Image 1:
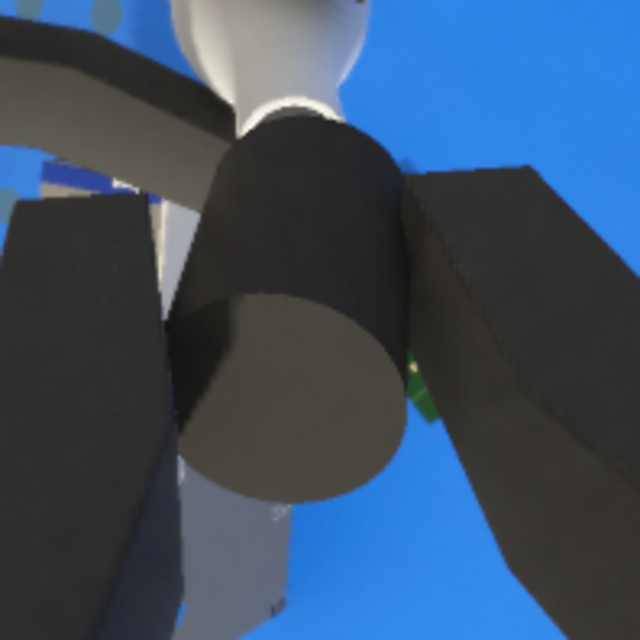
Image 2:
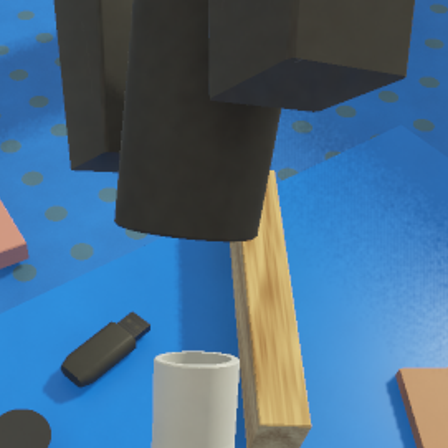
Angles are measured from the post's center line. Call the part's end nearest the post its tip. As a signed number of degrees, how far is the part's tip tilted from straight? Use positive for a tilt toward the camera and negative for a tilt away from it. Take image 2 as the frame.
-8°
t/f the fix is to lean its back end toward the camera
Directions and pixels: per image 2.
false
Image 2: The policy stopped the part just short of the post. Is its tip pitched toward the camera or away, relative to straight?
Its tip is pitched away from the camera.
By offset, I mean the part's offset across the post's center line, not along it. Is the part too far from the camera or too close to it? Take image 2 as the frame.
Too close to the camera, by 1.3 mm.
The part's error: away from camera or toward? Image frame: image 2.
Toward the camera.
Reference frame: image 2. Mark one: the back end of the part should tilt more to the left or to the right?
left
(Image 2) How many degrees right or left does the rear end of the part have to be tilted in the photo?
6° left.
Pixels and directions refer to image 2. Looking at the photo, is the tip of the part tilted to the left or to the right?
To the left.
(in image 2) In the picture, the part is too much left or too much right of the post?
Too much left
